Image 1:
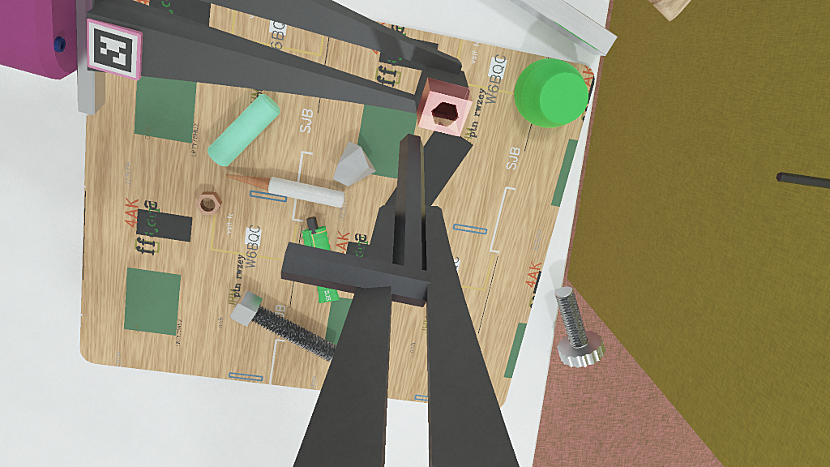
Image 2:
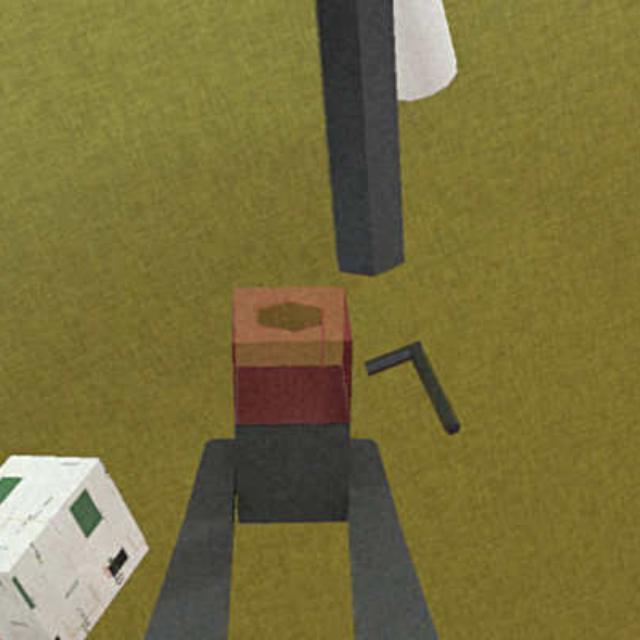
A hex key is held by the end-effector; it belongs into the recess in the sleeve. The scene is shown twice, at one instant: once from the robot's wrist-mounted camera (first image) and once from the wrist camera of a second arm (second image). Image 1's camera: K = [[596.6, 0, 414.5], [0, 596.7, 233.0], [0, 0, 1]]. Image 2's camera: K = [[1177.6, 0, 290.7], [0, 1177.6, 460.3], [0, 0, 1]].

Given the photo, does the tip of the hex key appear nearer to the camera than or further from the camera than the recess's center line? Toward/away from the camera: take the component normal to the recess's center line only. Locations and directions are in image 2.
Nearer
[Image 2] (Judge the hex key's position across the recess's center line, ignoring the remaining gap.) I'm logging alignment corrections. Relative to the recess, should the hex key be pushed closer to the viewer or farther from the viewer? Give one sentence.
It should be pushed farther from the viewer.
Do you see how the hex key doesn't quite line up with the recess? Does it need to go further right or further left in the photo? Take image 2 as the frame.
It needs to go further left.
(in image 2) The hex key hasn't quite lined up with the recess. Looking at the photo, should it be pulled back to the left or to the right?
It should be pulled back to the left.
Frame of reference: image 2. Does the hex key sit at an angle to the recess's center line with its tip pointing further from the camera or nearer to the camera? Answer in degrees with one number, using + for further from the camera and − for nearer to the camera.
5
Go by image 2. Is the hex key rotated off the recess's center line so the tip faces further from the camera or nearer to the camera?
Further
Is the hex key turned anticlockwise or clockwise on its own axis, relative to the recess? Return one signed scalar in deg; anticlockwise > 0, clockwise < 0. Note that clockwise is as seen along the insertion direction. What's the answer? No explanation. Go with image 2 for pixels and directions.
2
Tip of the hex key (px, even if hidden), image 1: (411, 143)
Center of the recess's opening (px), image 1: (445, 114)
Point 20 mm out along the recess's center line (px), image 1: (451, 144)
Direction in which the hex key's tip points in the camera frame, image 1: [0.00, -0.53, 0.85]
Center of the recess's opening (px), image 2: (290, 313)
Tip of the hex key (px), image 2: (369, 261)
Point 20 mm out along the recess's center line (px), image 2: (290, 144)
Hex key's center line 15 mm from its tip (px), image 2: (360, 124)
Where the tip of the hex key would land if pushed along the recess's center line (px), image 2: (366, 350)
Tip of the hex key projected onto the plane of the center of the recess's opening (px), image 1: (410, 128)
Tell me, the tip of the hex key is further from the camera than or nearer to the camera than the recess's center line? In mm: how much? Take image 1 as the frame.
Further, 3.3 mm
